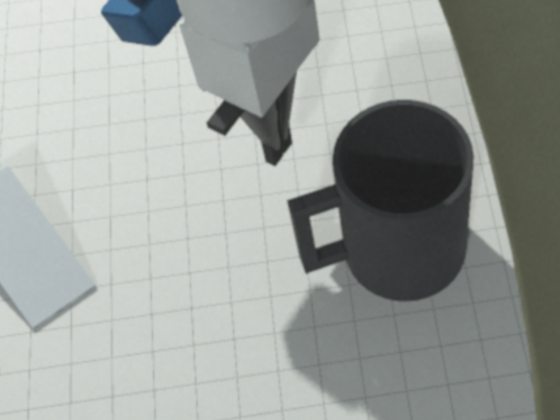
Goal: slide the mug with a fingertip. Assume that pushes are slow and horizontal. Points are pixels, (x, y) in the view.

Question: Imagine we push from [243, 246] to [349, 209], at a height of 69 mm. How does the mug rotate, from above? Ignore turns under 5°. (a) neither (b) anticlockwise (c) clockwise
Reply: a

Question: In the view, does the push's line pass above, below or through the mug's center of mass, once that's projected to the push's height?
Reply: Through it

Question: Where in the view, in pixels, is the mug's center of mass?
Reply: [394, 213]

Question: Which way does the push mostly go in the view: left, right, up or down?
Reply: right
